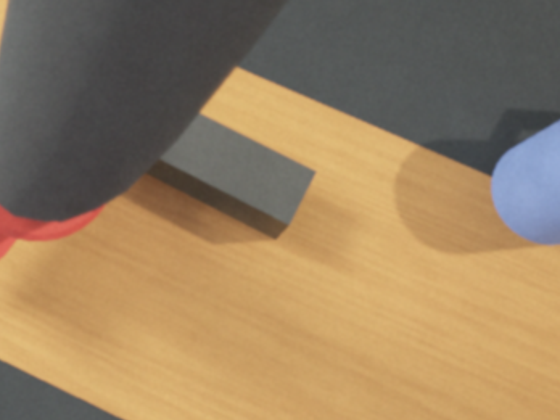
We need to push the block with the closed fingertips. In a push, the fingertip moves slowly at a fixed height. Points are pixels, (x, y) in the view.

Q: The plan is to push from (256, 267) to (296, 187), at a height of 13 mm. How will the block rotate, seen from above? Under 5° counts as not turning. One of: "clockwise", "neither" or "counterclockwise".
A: counterclockwise
